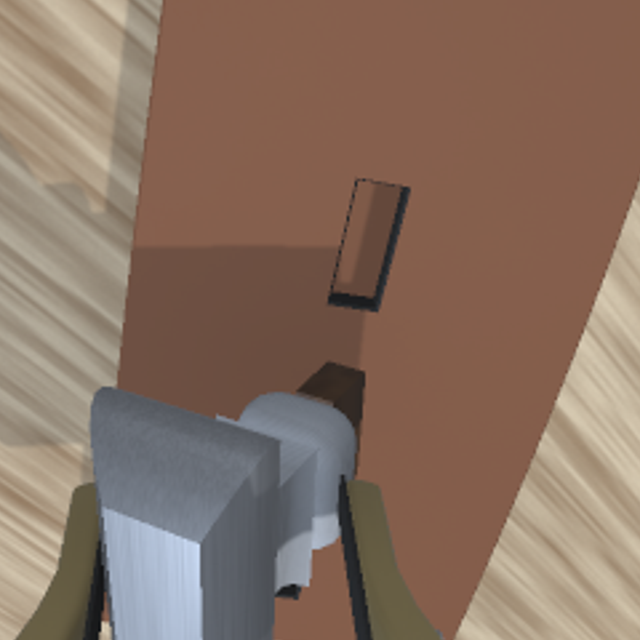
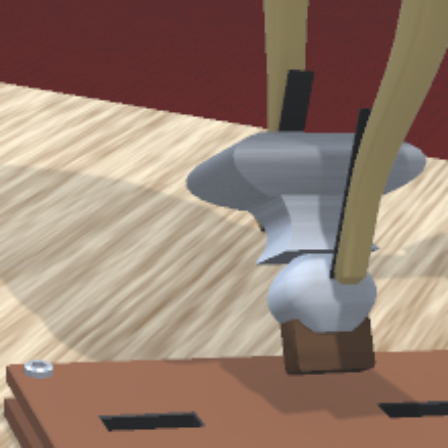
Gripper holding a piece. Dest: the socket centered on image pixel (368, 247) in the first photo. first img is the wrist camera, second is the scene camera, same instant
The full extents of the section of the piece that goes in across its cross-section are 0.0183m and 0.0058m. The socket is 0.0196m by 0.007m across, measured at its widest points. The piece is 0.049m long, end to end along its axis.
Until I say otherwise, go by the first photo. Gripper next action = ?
Tilt the piece's tail end 29° right and 11° farther from the camera, pivoting on its tip. Twist it 10° clockwise, as seen from its tail end. Move the piece 8.2 mm right and 21.8 mm closer to the camera. Then push it straight in.

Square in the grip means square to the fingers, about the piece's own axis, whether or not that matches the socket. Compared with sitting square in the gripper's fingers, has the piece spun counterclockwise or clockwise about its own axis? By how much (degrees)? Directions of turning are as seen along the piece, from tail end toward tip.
0°
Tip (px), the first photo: (344, 418)
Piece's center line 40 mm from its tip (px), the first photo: (198, 572)
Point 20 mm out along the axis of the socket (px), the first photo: (386, 315)
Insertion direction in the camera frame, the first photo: [0.02, -0.65, 0.76]
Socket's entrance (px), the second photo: (427, 408)
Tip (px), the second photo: (331, 371)
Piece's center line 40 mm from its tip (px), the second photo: (308, 182)
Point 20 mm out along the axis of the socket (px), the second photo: (438, 319)
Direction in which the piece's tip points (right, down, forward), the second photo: [0.12, 0.97, -0.20]
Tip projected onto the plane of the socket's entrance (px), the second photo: (326, 415)
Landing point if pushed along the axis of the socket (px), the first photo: (339, 382)

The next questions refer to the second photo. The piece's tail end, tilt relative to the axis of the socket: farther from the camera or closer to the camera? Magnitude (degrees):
Farther, 28°
